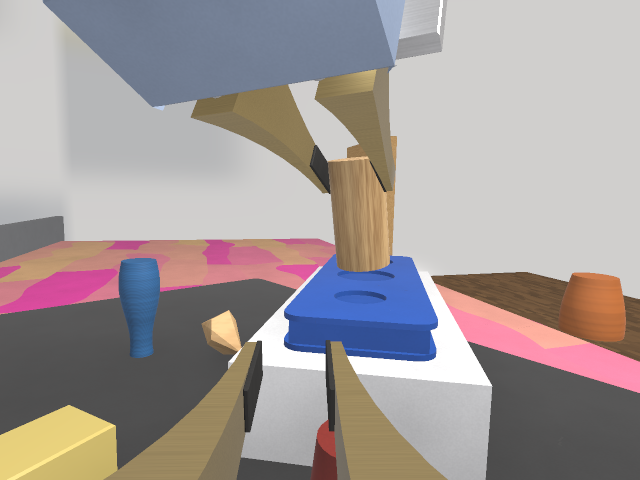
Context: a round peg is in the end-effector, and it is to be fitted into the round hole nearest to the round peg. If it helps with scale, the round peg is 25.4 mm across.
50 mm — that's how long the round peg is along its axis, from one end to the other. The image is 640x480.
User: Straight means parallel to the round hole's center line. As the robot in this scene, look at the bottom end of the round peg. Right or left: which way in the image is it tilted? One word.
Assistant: right
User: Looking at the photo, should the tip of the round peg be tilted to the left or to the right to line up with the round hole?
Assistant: To the left.
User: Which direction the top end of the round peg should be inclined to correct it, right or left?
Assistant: It should be inclined to the right.
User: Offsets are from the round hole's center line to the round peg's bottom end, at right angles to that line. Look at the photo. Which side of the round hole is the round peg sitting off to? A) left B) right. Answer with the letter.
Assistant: B
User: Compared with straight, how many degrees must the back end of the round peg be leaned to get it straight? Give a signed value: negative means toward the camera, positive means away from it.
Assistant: +8°
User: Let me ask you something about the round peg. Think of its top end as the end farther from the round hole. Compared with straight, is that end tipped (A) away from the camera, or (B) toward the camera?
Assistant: B
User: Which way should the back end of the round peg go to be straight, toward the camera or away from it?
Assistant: Away from the camera, by 8°.
